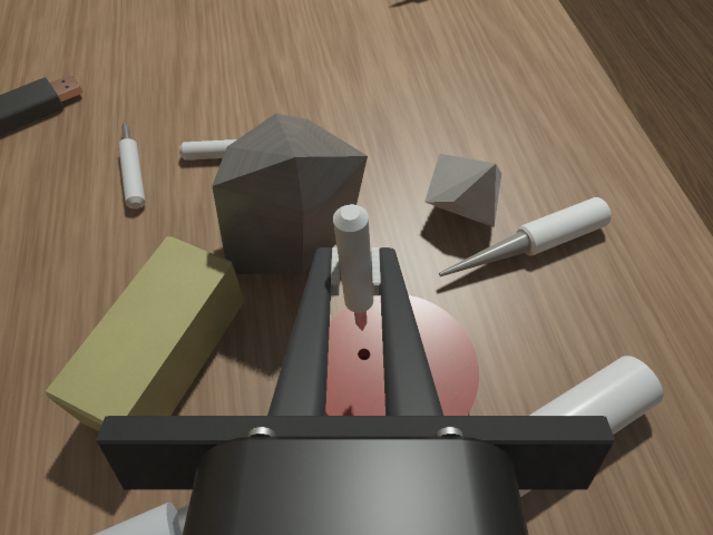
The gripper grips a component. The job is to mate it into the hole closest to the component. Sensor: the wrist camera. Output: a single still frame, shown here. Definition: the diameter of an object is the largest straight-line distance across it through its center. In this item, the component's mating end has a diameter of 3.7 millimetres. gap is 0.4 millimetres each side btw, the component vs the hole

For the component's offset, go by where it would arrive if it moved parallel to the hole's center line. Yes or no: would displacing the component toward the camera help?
No
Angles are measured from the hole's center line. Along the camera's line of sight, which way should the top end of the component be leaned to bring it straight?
Toward the camera
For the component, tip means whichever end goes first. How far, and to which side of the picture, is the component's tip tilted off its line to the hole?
3° to the right
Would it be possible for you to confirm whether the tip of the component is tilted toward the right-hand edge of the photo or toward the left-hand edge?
It is tilted toward the right-hand edge.
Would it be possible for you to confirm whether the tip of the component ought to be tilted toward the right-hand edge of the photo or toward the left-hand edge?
It ought to be tilted toward the left-hand edge.
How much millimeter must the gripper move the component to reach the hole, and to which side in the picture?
0.8 mm to the right
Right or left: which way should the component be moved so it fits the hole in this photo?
right
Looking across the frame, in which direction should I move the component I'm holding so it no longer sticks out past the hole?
To the right.
